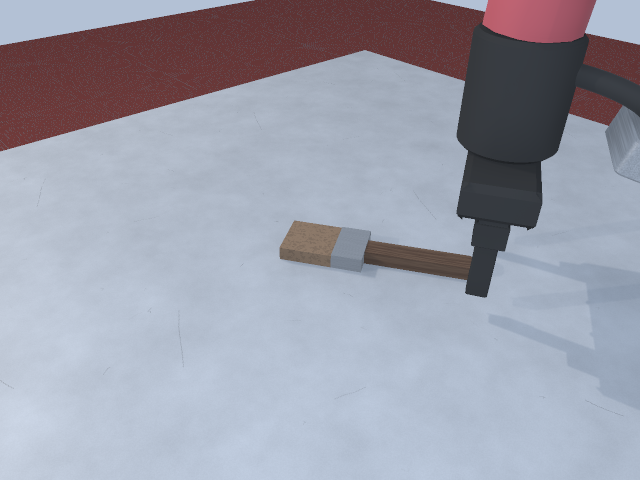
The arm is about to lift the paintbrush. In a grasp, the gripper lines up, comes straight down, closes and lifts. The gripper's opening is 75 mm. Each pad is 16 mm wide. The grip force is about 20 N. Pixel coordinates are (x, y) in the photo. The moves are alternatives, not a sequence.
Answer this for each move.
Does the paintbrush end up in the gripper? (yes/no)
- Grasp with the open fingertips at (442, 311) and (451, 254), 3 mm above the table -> yes
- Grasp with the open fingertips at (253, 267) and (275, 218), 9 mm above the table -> no
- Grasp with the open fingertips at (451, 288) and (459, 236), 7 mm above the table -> yes
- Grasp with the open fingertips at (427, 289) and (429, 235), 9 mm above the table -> yes
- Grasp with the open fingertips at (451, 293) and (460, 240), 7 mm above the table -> yes
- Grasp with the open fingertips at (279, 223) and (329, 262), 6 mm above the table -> no
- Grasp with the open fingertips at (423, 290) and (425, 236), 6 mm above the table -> yes
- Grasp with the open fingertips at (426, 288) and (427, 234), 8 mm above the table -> yes
